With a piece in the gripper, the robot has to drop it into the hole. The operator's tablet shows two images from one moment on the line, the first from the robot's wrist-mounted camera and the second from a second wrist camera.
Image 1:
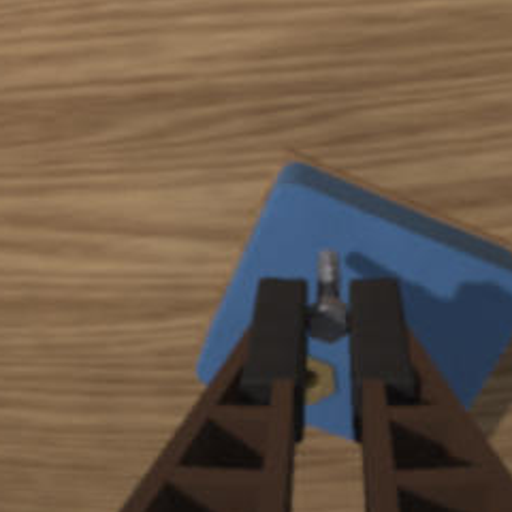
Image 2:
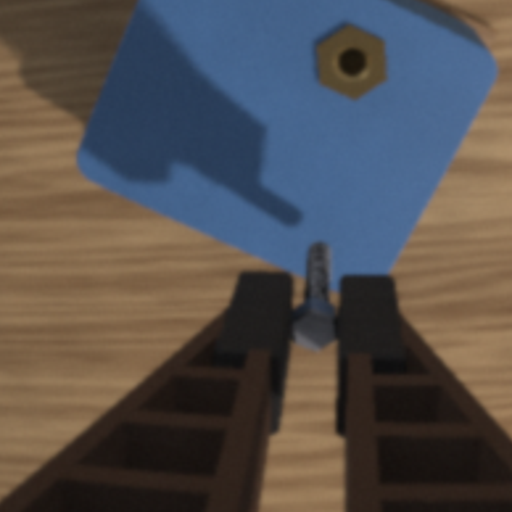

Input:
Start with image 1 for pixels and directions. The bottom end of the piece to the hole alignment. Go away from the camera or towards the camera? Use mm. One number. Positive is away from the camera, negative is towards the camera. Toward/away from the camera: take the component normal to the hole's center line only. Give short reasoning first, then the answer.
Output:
Image 1: tip at [328, 258], hole at [307, 381]
Image 2: tip at [319, 251], hole at [352, 63]
Let g be the gap along the axis, d the offset away from image 1's camera, and s the offset to the right in image 1
s ≈ 4.2 mm
In image 1 it looks -29.3 mm out along the axis: 0.52 g + 0.86 d - 0.02 s = -29.3
In image 2 it looks 38.5 mm out along the axis: 0.24 g - 0.97 d - 0.09 s = 38.5
Solving: g = 7.2 mm, d = -38.3 mm
So: +38.3

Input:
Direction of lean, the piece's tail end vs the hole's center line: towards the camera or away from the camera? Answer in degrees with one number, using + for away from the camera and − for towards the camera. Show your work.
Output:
If it were straight, the piece would be seen about 21° from end-on
It's seen about 23° from end-on
Its tail end leans 23 - 21 = 2° away from the camera, so its tip points towards the camera
So: +2

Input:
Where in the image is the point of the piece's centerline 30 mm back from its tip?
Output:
[328, 317]

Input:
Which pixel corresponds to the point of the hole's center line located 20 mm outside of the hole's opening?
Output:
[305, 423]

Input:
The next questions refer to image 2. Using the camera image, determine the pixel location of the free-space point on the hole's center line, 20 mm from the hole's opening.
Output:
[353, 90]

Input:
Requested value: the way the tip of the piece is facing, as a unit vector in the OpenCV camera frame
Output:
[0.05, -0.25, 0.97]

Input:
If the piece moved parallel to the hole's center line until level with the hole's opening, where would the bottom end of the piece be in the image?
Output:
[320, 237]

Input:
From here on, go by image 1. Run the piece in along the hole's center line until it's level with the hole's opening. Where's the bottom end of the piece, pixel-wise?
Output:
[328, 247]
